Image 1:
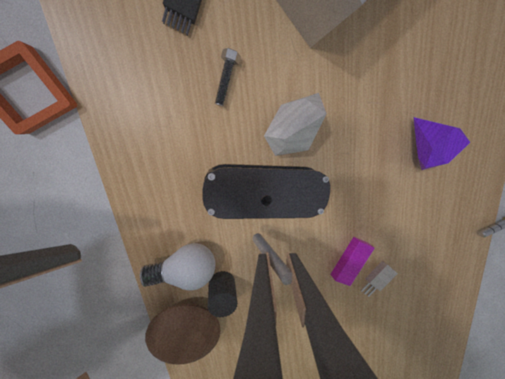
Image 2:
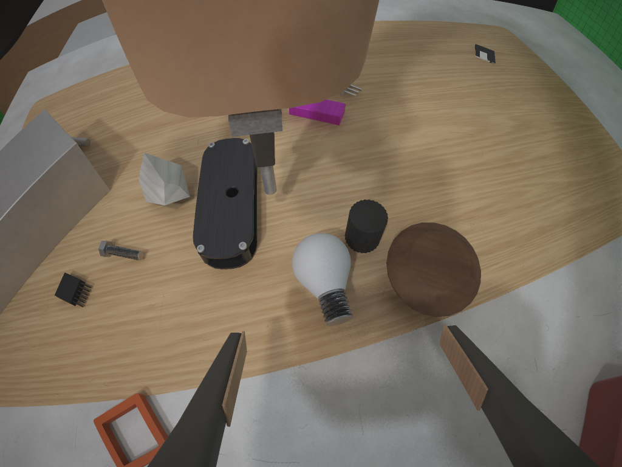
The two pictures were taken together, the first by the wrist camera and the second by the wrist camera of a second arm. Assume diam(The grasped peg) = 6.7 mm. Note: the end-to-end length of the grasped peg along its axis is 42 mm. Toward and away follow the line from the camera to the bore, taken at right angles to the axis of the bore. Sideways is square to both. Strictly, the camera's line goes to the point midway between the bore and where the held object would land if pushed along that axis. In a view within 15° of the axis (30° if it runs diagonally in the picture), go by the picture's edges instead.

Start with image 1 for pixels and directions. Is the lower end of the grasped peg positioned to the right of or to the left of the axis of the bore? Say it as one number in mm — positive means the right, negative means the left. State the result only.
-16.2
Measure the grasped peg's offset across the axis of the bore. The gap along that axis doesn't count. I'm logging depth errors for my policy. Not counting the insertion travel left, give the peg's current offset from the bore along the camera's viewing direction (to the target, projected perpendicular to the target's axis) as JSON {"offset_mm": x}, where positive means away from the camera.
{"offset_mm": 17.1}
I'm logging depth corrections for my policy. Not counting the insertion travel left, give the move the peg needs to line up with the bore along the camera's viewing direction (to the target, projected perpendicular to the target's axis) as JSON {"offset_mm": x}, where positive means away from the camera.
{"offset_mm": -17.1}
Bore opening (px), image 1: (266,201)
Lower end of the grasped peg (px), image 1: (257,237)
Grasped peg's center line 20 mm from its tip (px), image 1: (269,254)
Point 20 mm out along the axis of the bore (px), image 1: (274,212)
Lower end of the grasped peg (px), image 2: (270,190)
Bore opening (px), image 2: (232,191)
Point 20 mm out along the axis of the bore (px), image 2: (225,169)
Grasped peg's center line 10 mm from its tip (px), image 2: (268,176)
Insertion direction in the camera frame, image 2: [-0.01, 0.48, 0.88]
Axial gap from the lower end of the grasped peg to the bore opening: 6.5 mm
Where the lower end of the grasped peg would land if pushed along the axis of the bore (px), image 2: (271,197)
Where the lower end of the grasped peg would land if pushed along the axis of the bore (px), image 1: (255,233)
